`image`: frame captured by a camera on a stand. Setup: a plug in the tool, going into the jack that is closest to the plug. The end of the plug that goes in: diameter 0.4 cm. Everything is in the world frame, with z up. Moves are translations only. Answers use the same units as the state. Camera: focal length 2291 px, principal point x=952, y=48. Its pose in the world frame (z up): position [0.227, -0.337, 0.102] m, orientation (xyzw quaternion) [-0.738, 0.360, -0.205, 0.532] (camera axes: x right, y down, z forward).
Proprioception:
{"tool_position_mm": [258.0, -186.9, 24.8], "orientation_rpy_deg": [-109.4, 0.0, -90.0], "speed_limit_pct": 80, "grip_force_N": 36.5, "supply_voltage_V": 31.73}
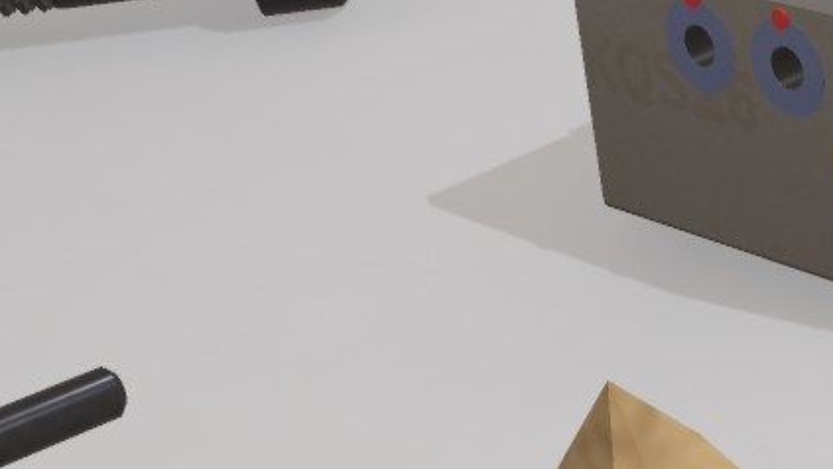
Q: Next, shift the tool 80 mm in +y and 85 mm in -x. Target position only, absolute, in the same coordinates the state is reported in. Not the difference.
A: [173.0, -106.9, 24.8]
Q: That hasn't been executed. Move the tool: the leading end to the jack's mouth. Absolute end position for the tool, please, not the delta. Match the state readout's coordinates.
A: [327.5, -187.0, 26.2]
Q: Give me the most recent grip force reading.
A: 36.5 N
